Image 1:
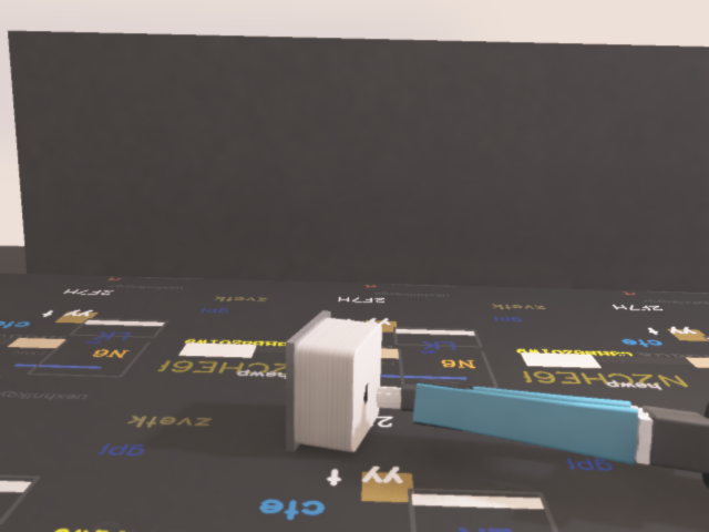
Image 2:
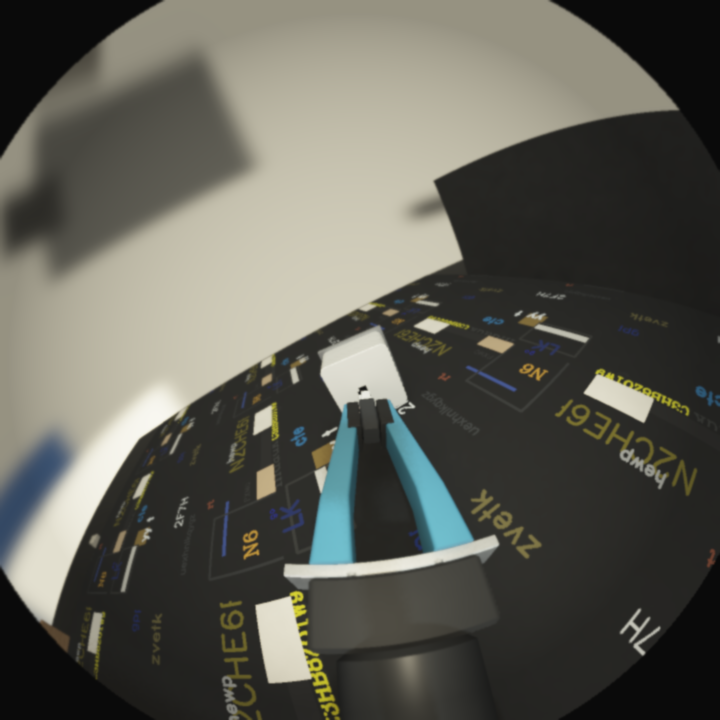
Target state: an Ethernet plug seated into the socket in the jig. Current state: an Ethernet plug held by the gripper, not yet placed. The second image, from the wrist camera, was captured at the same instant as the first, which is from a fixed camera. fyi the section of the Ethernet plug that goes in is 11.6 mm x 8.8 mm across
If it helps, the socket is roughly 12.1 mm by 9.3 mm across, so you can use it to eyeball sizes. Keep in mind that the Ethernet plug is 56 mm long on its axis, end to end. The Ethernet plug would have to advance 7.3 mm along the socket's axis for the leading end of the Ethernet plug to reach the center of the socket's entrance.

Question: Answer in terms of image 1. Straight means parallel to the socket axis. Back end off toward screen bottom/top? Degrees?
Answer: Toward screen top, 5°

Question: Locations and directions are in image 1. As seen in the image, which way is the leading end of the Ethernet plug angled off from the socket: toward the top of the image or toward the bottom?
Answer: bottom

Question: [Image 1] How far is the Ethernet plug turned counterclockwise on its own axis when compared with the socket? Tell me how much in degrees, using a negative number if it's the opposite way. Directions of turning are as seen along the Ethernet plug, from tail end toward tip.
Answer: -19
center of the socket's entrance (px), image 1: [366, 393]
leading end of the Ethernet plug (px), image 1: [378, 396]
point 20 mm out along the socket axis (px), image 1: [398, 398]
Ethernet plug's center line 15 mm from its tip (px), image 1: [402, 398]
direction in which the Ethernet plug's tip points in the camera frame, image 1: [-0.96, -0.01, 0.28]
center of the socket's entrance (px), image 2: [364, 391]
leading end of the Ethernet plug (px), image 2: [365, 397]
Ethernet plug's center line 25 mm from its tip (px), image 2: [367, 412]
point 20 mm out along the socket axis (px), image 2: [366, 404]
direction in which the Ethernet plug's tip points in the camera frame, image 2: [-0.04, -0.34, 0.94]
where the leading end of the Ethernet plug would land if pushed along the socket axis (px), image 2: [364, 392]
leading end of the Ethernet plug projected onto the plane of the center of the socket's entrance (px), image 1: [366, 395]
